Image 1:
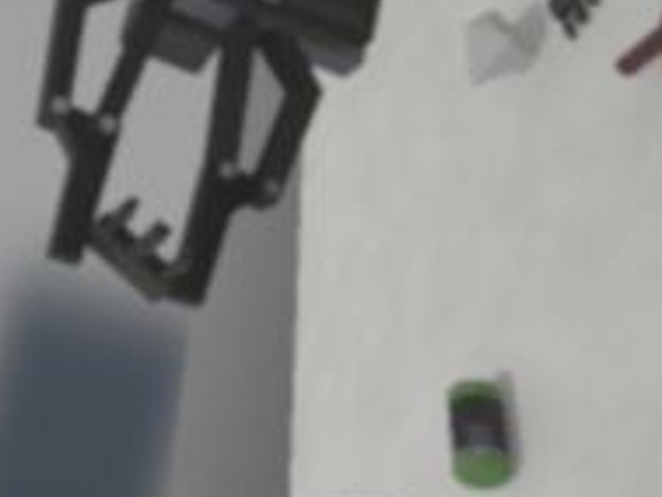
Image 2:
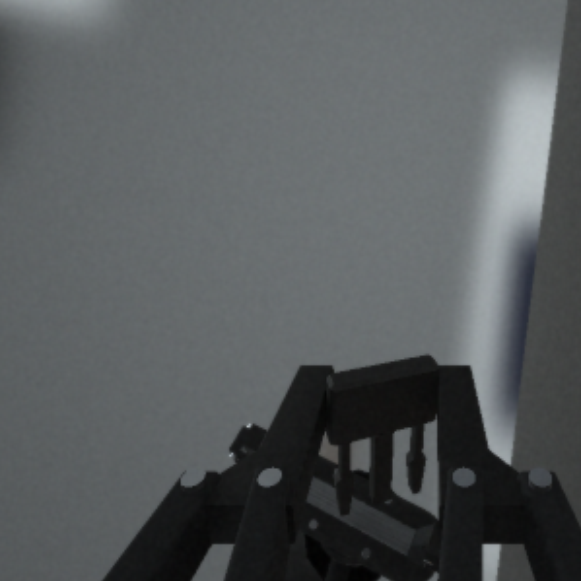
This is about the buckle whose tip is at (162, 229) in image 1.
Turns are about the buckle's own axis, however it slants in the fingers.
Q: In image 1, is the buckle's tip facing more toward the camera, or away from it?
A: toward

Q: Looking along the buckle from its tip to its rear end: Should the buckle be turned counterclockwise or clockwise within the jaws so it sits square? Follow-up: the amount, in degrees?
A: 23° counterclockwise
